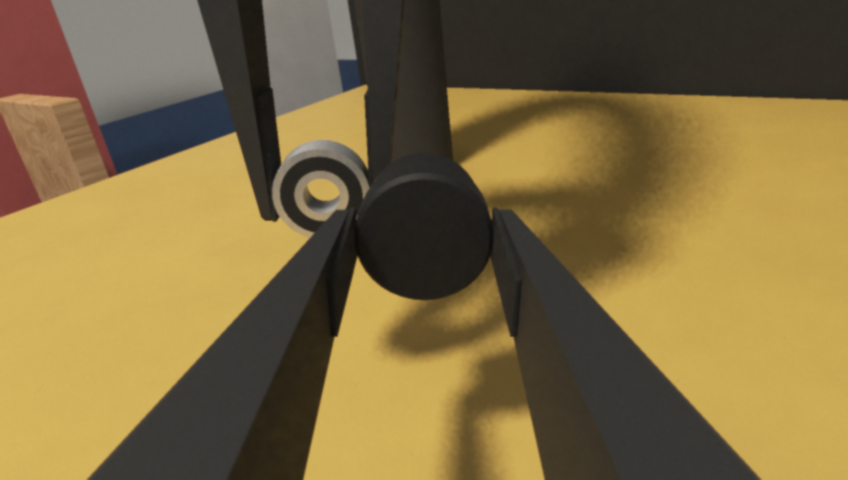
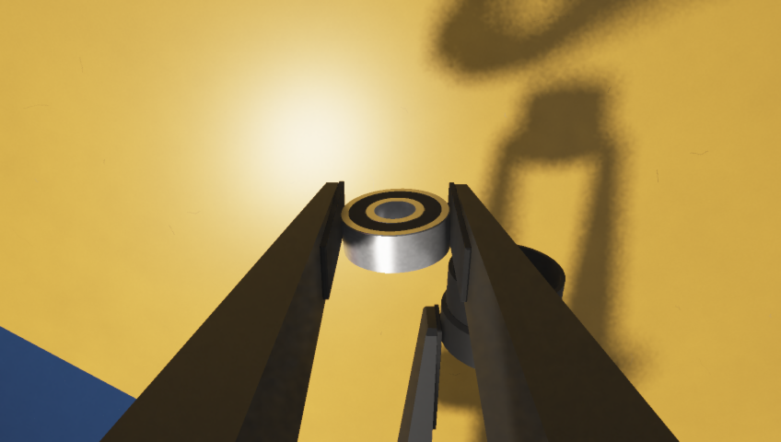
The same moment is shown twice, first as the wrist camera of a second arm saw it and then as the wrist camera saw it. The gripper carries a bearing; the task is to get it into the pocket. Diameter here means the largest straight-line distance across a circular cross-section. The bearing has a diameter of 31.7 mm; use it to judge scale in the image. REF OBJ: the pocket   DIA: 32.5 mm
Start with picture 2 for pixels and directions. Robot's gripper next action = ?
Tilt the bearing's back end 3.5 degrees right, pivoting on its leading end. Shift the bearing 33.1 mm right and 5.1 mm away from the camera. Then guide it straight in.

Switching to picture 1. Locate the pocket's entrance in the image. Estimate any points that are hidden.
(423, 207)

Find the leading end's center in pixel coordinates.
(321, 196)

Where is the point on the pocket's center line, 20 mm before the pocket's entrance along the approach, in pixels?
(423, 186)

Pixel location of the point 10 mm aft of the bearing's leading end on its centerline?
(324, 185)

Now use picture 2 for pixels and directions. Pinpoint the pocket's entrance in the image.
(505, 268)

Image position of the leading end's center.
(396, 244)

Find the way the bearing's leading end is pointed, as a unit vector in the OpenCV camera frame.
[0.06, 0.89, 0.45]

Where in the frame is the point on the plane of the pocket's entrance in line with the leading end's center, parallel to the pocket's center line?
(396, 268)

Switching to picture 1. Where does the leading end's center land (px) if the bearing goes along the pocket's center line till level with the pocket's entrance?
(317, 205)

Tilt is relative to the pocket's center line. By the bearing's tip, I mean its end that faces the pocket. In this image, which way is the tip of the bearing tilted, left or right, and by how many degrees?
Right, 3.9 degrees

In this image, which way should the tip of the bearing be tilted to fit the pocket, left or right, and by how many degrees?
Left, 3.9 degrees
